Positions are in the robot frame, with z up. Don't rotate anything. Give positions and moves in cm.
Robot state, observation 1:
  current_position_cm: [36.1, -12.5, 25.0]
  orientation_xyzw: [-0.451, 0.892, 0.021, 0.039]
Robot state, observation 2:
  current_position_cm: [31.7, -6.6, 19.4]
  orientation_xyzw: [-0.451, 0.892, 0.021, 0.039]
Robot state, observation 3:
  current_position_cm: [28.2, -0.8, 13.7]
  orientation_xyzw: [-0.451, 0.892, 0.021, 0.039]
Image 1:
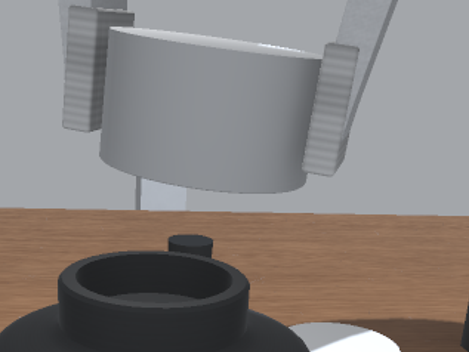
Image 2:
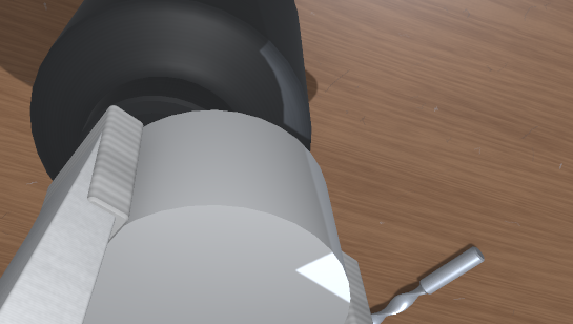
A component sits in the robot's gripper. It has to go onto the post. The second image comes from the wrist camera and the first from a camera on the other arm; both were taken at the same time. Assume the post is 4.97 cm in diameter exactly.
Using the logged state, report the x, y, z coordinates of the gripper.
[28.2, -0.8, 13.7]
